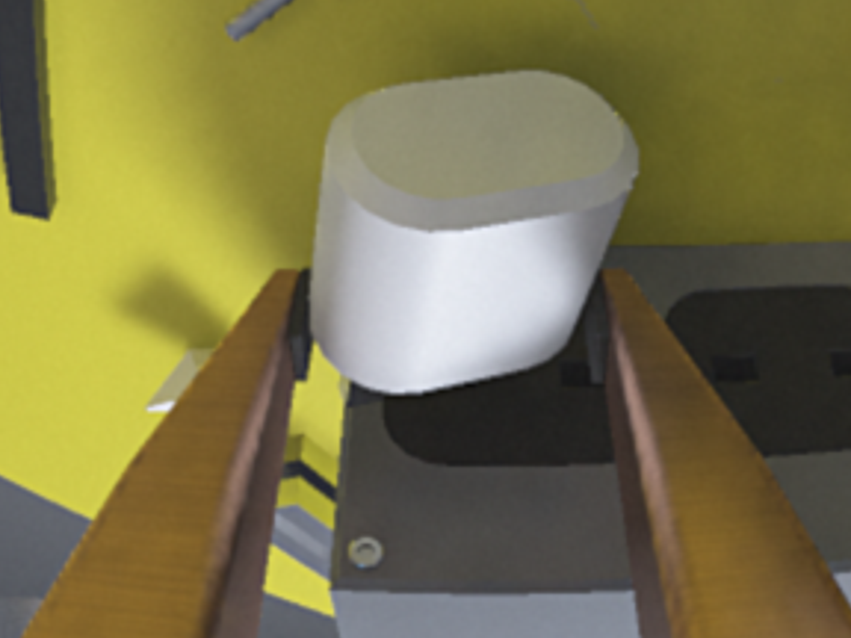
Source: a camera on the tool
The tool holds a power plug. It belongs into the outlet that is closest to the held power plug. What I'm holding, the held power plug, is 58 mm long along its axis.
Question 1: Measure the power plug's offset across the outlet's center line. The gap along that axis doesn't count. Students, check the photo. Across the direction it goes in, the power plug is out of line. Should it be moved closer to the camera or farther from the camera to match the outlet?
Farther
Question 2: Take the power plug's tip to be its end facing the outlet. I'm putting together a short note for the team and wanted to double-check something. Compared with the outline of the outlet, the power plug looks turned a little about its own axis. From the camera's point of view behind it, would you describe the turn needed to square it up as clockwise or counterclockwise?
Clockwise
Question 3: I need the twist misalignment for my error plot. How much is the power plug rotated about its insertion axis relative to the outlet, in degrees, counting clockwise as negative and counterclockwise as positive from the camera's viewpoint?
20.4°
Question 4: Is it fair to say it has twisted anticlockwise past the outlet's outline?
Yes
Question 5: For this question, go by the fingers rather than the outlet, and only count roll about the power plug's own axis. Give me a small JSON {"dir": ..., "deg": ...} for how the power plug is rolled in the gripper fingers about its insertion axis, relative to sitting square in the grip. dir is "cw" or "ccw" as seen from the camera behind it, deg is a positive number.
{"dir": "ccw", "deg": 20.2}
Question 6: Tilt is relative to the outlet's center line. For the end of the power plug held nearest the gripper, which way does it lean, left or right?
right
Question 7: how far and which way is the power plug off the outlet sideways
15.4 mm left
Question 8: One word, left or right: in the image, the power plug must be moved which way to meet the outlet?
right
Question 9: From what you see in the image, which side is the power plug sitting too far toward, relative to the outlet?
The left
